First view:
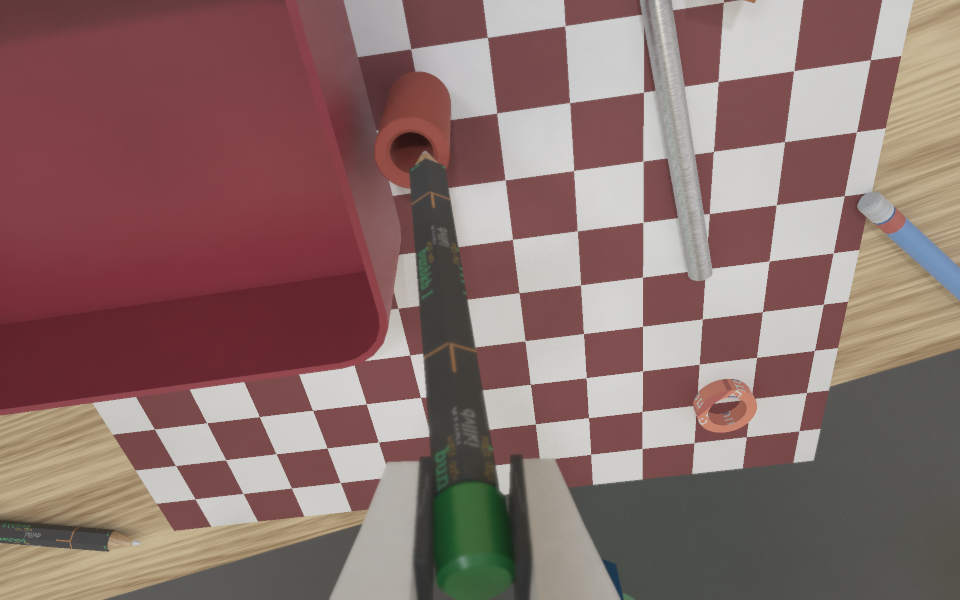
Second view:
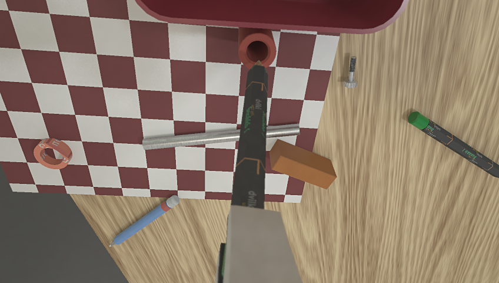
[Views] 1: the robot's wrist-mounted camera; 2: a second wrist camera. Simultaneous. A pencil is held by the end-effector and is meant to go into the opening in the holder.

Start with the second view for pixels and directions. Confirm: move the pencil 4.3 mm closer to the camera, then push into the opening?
Not yet. Swing the pencil's rear end 5° right and 4° closer to the camera, pivoting on its leading end. Then make that move, and push it straight in.

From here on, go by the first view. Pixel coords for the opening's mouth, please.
[411, 154]

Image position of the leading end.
[425, 152]

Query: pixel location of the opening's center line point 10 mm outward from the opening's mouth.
[409, 169]

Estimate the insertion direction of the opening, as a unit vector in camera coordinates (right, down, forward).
[-0.03, -0.57, 0.82]

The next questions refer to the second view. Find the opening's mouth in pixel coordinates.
[257, 52]

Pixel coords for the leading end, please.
[258, 61]

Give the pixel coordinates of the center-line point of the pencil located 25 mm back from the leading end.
[257, 83]

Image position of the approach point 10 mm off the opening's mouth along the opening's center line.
[258, 58]

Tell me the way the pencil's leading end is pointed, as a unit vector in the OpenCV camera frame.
[0.05, -0.63, 0.77]

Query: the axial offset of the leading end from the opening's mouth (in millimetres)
2.5

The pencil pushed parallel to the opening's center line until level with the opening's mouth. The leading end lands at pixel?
[258, 59]

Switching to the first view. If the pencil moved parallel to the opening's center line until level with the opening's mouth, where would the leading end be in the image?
[425, 149]

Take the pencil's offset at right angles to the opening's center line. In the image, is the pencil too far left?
No

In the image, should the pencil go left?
Yes
